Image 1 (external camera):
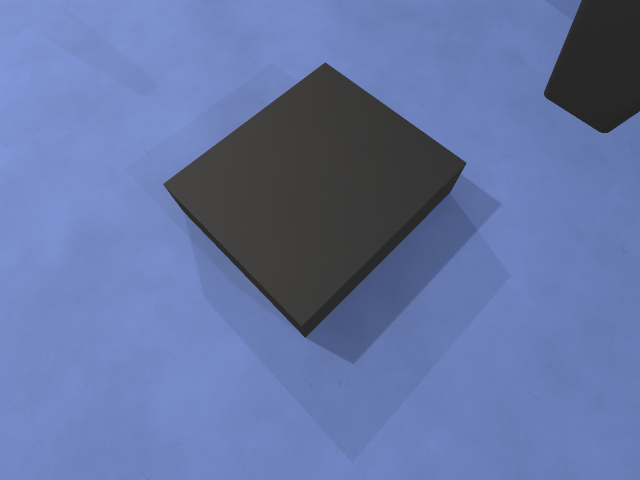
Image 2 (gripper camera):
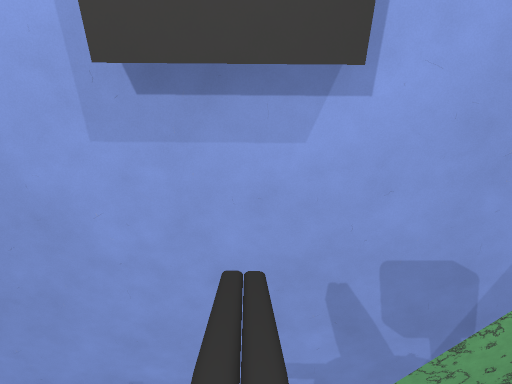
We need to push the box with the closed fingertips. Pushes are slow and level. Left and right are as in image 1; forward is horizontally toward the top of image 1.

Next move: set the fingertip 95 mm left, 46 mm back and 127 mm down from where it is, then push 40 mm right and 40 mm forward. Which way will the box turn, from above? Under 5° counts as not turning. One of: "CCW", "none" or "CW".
CCW
